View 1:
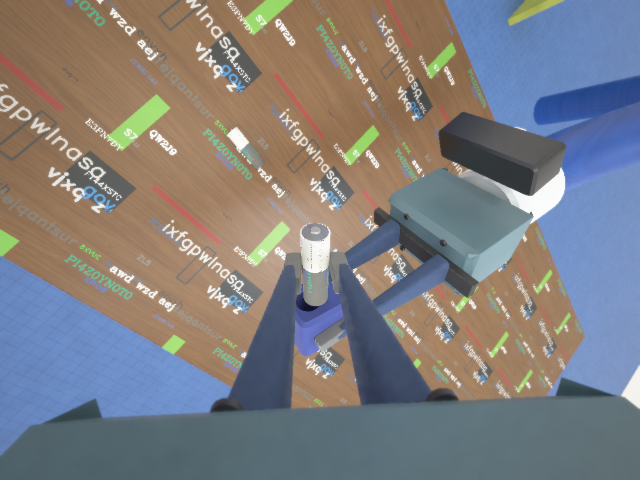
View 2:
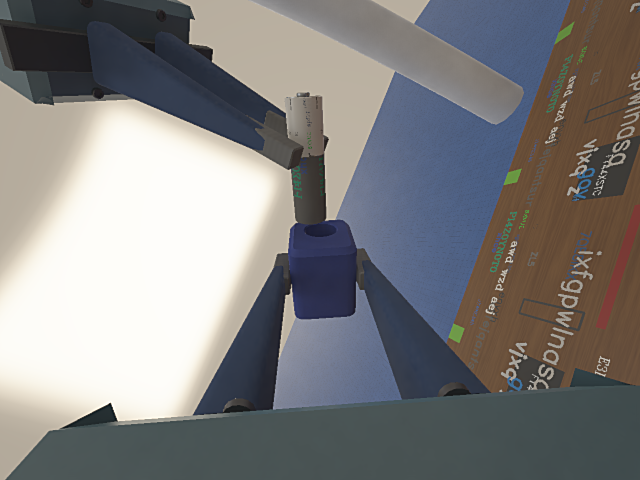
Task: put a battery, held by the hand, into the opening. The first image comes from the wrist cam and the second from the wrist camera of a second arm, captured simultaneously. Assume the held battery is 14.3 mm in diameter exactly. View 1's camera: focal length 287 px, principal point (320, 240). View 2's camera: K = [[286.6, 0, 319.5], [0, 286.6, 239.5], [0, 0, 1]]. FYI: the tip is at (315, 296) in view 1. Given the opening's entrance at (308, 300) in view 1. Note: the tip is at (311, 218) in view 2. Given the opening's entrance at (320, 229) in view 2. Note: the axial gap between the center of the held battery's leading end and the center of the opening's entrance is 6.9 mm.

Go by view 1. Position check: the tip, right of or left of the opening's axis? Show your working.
Tip at (315, 296), opening at (308, 300)
Gap along the axis ≈ 6.9 mm
Pushed straight in, it lands at (315, 303)
Its miss has a component of 7.6 px right
Scale that way ≈ 1.65 px/mm
Offset = 7.6 / 1.65 = 4.6 mm
Answer: Right
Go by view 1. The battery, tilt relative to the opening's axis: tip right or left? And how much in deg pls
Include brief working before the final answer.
Tip at (315, 296)
50 mm back along its center line: (315, 231)
If it were straight, that would be at (316, 231)
The difference has a component of 0.9 px left
At about 2.13 px/mm, that's 0.9 / 2.13 = 0.4 mm
Its tail end leans asin(0.4 / 50) = 0° that way
Answer: 0°
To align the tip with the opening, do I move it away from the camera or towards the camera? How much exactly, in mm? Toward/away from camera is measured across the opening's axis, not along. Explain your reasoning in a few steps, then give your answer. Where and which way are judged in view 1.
View 1: tip at (315, 296), opening at (308, 300)
View 2: tip at (311, 218), opening at (320, 229)
Let g be the gap along the axis, d the offset away from view 1's camera, and s the offset to the right in view 1
s ≈ 4.6 mm
In view 1 it looks 2.1 mm out along the axis: 0.59 g + 0.81 d - 0.02 s = 2.1
In view 2 it looks 5.0 mm out along the axis: 0.9 g - 0.21 d - 0.37 s = 5.0
Solving: g = 6.9 mm, d = -2.3 mm
Answer: 2.3 mm away
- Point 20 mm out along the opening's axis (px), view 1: (307, 278)
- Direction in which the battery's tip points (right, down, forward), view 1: [0.00, 0.74, 0.67]
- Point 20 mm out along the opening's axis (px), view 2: (318, 188)
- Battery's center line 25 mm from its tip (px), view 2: (307, 163)
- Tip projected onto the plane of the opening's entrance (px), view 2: (311, 232)
